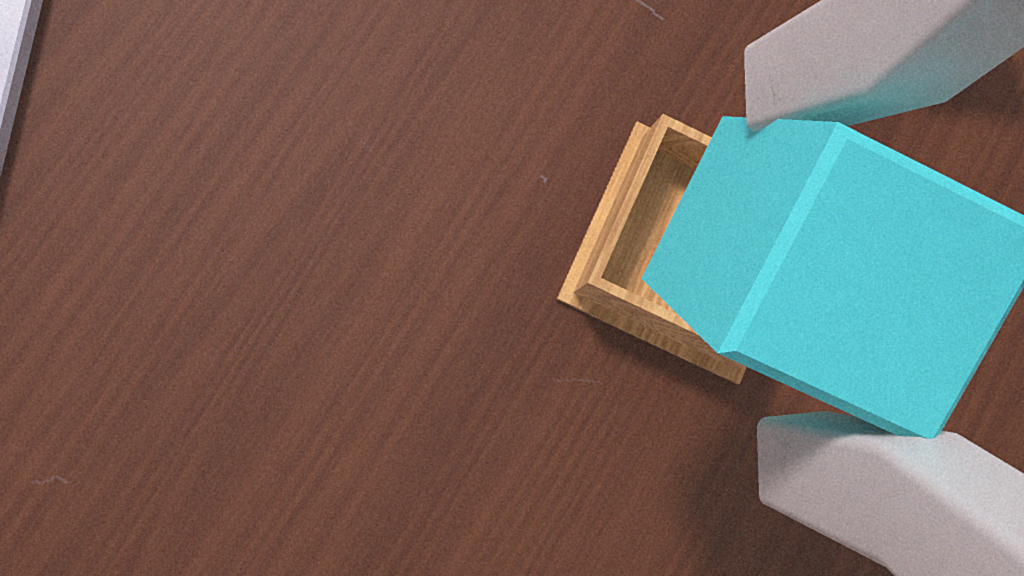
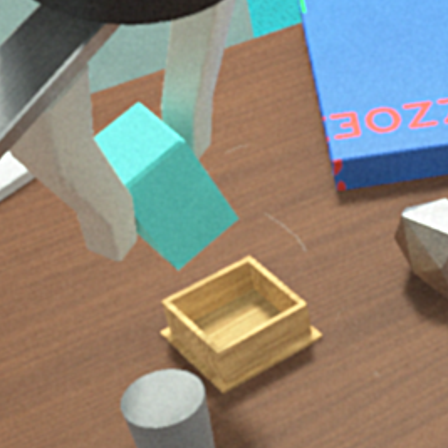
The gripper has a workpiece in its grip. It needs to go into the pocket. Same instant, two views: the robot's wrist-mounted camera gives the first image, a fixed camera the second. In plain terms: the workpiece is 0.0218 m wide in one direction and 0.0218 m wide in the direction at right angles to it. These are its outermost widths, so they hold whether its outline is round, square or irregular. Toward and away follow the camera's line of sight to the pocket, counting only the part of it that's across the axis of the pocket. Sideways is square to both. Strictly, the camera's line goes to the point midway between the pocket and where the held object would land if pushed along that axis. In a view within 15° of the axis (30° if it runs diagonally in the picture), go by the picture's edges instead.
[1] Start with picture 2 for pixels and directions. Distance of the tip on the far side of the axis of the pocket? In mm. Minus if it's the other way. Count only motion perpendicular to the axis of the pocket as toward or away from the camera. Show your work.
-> Picture 2: tip at [187, 226], pocket at [234, 302]
Picture 1: tip at [756, 234], pocket at [711, 237]
Let g be the gap along the axis, d the offset away from picture 2's camera, and s the offset to the right in picture 2
s ≈ -7.6 mm
In picture 2 it looks 23.6 mm out along the axis: 0.76 g + 0.65 d + 0.01 s = 23.6
In picture 1 it looks 2.4 mm across the axis (down is positive): -0.98 d - 0.22 s = 2.4
Solving: g = 31.8 mm, d = -0.7 mm
Answer: -0.7

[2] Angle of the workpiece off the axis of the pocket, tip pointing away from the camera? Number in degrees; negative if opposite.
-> 12

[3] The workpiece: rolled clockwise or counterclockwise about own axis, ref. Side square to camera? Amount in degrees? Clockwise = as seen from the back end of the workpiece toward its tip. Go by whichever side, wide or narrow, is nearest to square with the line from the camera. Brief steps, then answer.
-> Across its tip, its midline runs from [160, 250] to [214, 203]
Square to the camera, that would run from [157, 247] to [217, 206]
So it's rolled about 9° counterclockwise
Answer: Counterclockwise, 9°

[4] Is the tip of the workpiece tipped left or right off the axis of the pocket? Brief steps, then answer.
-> Tip at [187, 226]
30 mm back along its center line: [139, 162]
If it were straight, that would be at [166, 139]
The difference has a component of 30.8 px left
At about 3.97 px/mm, that's 30.8 / 3.97 = 7.8 mm
Its back end leans asin(7.8 / 30) = 15° that way, so its tip points right
Answer: Right

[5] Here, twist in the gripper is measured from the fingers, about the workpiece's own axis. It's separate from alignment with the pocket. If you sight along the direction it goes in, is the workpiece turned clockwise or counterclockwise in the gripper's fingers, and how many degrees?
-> Clockwise, 27 degrees

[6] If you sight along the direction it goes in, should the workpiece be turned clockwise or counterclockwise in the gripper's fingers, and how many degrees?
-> Counterclockwise, 27 degrees

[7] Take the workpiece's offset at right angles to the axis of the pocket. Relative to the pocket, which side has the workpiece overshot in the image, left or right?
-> Left
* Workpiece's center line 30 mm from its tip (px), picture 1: [856, 279]
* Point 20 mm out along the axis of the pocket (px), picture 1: [759, 211]
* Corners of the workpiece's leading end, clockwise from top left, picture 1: [723, 127], [863, 196], [788, 337], [650, 273]
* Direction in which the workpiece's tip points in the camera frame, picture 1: [-0.05, -0.19, 0.98]
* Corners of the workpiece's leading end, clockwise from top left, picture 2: [140, 232], [194, 186], [235, 221], [180, 268]
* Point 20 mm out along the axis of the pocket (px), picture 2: [222, 251]
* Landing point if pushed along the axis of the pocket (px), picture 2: [208, 310]
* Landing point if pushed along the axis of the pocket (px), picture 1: [681, 272]

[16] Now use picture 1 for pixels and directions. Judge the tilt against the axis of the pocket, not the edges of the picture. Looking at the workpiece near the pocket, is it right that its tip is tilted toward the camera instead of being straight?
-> No
